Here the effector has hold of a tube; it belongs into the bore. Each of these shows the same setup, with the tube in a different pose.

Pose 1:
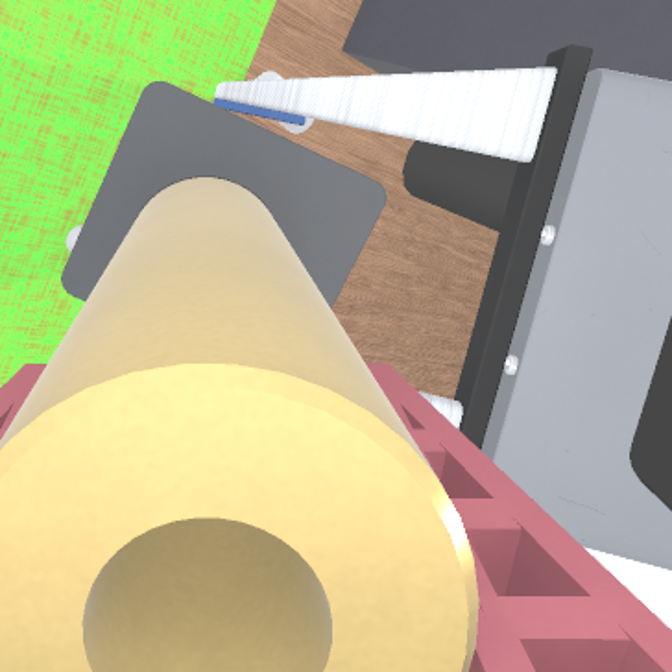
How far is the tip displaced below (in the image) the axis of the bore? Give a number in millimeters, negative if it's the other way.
0.0

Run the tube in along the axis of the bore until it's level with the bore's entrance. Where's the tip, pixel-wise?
(205, 253)

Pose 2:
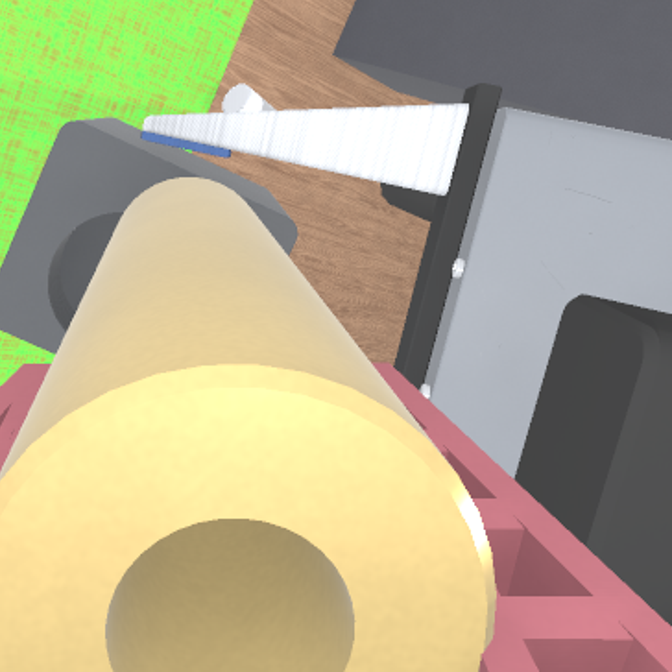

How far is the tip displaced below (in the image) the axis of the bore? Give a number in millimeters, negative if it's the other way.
-9.3

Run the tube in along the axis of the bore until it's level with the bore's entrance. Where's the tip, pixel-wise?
(189, 250)

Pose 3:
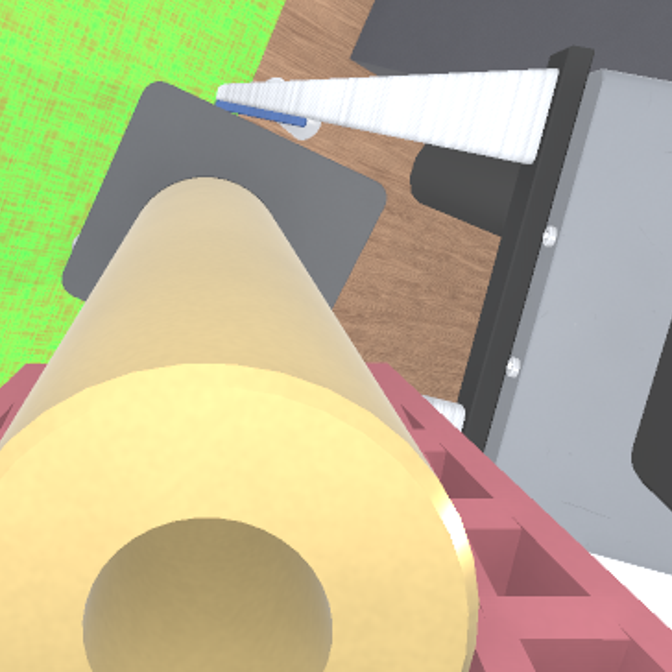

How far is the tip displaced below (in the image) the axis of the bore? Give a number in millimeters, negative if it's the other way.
-0.1

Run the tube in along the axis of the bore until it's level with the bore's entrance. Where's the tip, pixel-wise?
(205, 253)

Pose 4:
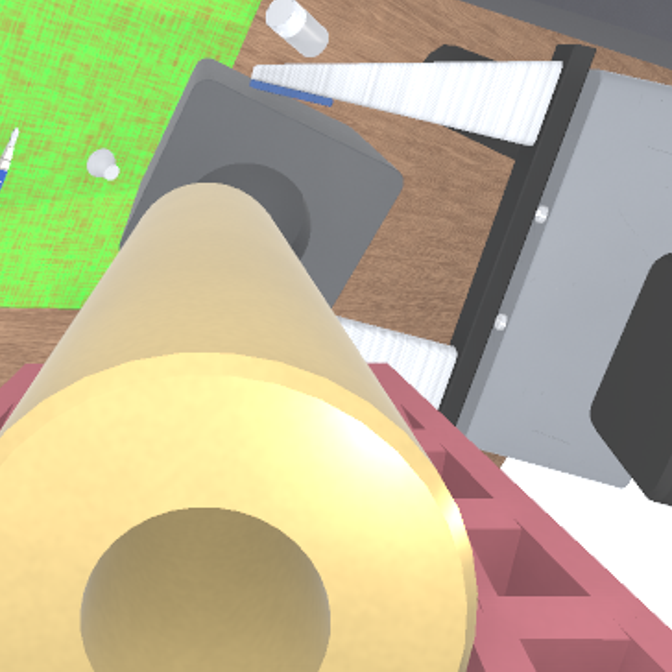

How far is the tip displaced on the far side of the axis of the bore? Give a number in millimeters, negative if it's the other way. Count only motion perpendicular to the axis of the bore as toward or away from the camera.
-2.5

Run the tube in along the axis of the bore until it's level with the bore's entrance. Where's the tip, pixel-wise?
(206, 222)

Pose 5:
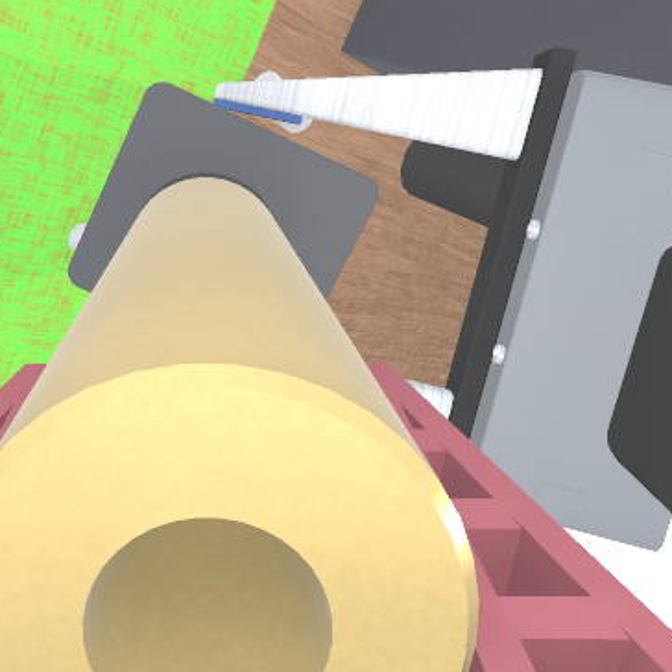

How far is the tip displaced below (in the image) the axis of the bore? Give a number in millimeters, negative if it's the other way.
+0.1

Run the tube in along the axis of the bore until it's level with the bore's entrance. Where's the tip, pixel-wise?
(205, 246)

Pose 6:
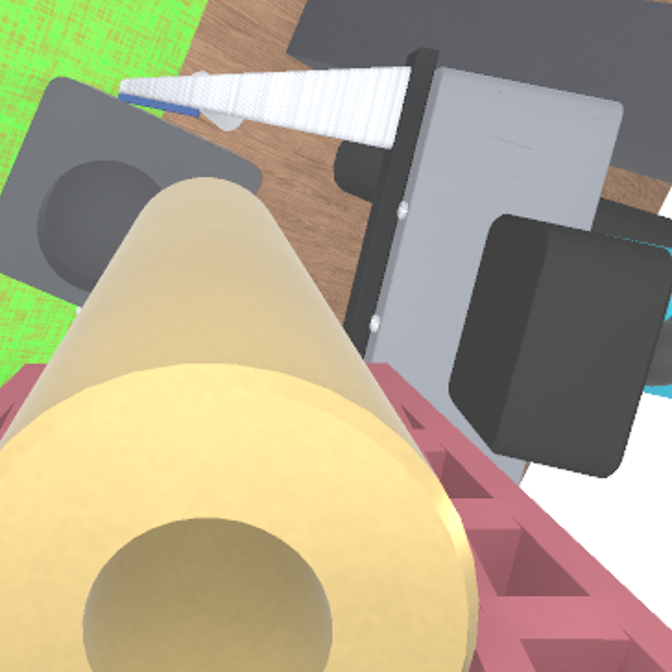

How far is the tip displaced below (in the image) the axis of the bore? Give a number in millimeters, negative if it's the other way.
+2.1

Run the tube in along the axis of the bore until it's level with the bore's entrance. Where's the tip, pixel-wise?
(199, 234)

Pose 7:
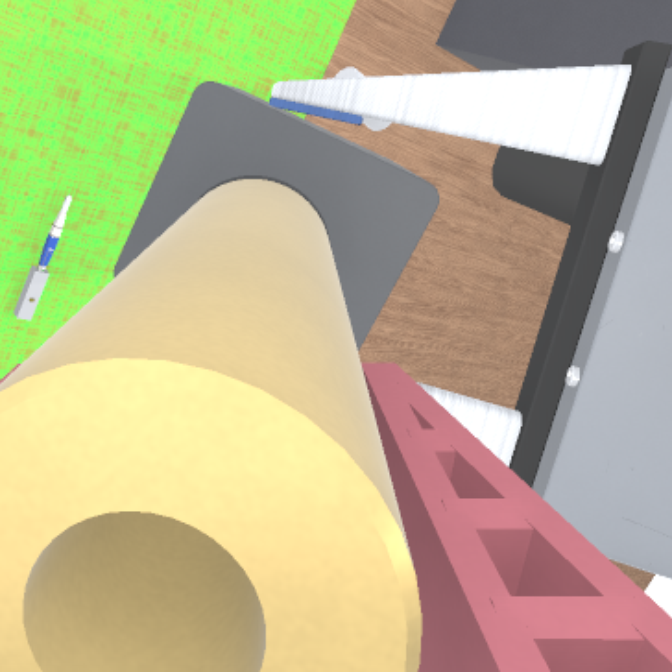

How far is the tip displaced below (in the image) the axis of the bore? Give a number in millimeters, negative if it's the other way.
+0.3

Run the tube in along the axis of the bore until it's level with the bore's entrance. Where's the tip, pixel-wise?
(253, 252)

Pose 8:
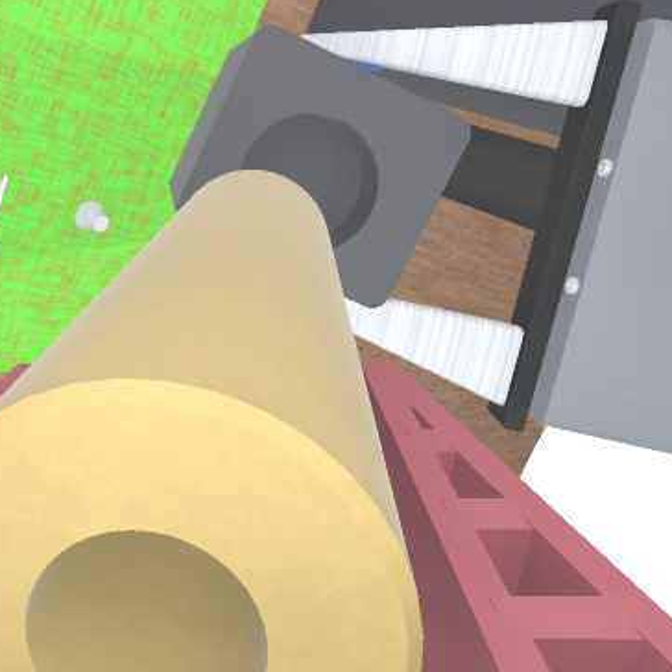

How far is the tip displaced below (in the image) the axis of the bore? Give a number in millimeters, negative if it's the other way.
+12.5

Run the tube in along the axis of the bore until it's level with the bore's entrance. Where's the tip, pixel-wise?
(241, 232)
